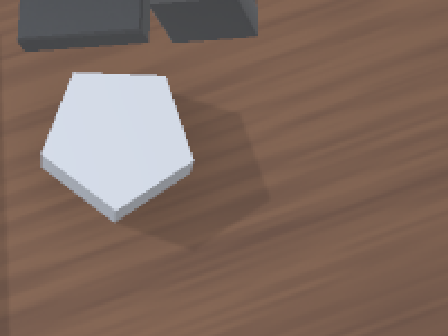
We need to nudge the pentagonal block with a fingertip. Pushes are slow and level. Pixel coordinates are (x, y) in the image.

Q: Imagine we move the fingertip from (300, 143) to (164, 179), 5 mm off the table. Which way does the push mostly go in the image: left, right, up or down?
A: left

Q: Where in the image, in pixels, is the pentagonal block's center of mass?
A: (117, 140)

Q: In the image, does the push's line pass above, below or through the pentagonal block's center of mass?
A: Below it

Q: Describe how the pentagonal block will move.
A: It slides, and turns clockwise by about 30° (seen from above).
